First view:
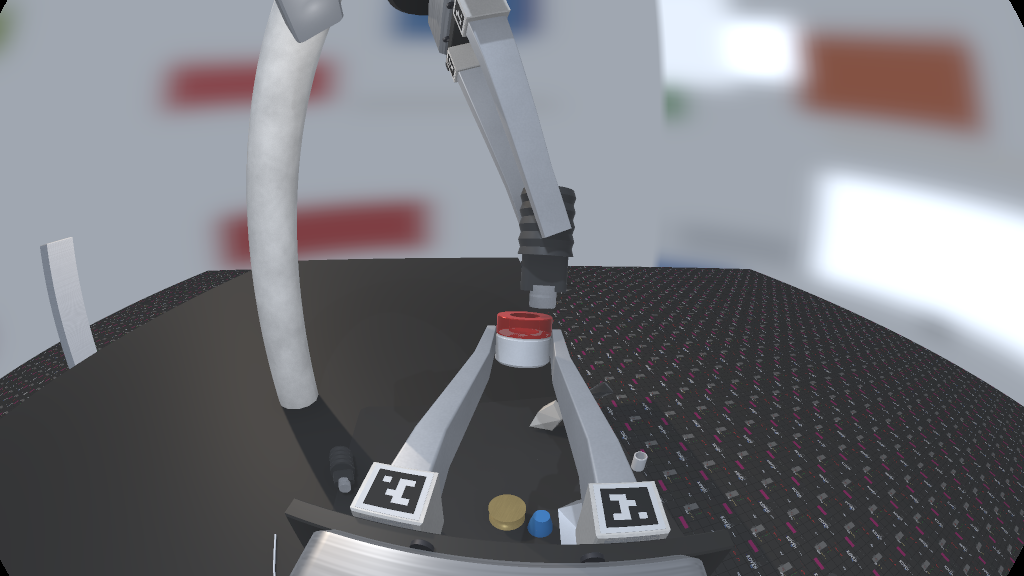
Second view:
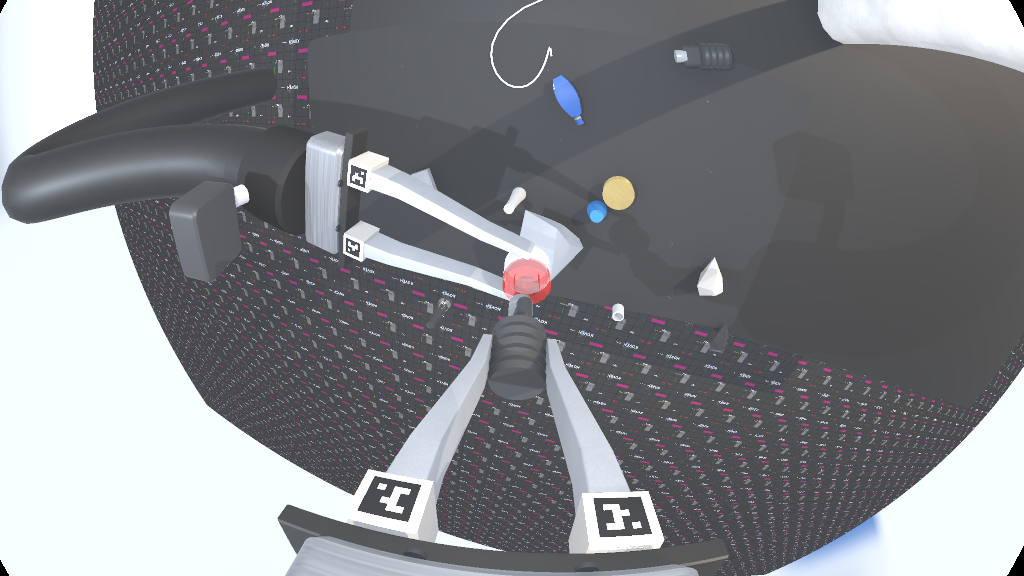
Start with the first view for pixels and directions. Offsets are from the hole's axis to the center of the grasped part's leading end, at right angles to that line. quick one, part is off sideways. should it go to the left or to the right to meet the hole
to the left
